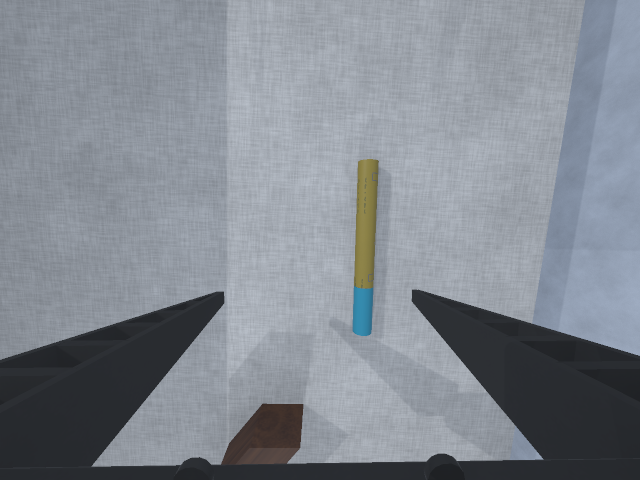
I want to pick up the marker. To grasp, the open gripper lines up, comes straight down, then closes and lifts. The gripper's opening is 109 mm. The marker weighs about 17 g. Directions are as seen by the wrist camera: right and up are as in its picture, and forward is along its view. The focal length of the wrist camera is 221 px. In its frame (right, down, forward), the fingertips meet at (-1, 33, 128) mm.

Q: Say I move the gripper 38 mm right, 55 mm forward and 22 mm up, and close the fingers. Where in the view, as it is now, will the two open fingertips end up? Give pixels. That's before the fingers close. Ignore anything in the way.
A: (299, 252) and (430, 251)

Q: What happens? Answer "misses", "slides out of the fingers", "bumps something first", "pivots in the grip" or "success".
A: success

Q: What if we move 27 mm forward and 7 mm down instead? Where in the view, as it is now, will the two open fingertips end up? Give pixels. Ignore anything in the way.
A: (240, 297) and (396, 295)

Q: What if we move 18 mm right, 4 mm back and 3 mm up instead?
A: (253, 294) and (446, 292)
